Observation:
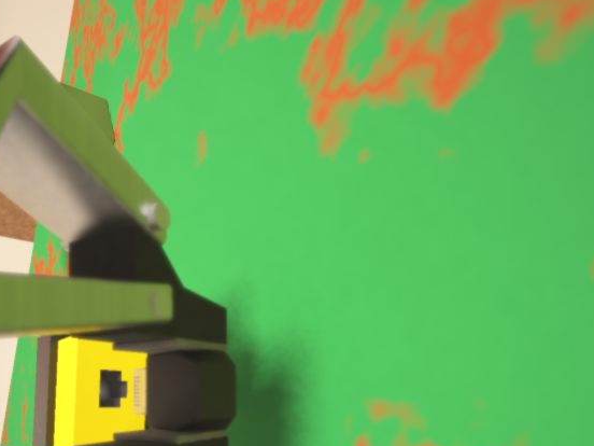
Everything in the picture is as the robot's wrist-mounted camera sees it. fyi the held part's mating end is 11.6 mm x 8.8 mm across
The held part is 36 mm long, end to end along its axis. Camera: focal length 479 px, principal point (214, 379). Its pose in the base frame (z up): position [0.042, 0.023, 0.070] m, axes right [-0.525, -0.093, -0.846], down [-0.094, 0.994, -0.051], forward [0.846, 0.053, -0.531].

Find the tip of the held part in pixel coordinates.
(144, 391)

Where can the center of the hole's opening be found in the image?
(110, 388)

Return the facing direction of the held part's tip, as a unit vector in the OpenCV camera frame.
[-0.54, 0.03, 0.84]

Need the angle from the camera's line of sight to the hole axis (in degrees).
20°

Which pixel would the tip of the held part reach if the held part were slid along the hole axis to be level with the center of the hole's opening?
(101, 391)

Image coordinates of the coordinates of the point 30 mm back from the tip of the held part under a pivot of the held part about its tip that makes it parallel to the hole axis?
(202, 390)

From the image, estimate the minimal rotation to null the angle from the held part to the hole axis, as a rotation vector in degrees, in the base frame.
[0, 0, 0]

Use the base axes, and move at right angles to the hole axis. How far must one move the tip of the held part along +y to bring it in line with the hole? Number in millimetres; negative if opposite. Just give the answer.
-1.1

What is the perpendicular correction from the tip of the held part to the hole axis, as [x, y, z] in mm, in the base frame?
[0.1, -1.1, -2.8]

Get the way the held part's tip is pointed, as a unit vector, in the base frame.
[0.99, 0.12, 0.00]

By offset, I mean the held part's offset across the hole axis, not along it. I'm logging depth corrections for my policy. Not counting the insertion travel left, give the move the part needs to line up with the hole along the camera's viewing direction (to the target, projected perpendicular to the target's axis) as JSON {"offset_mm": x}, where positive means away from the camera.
{"offset_mm": 2.9}

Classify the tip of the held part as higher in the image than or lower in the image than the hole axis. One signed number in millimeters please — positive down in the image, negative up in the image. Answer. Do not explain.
0.9

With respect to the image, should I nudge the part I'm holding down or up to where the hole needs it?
up

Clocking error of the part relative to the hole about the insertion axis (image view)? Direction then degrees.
CCW 3 deg
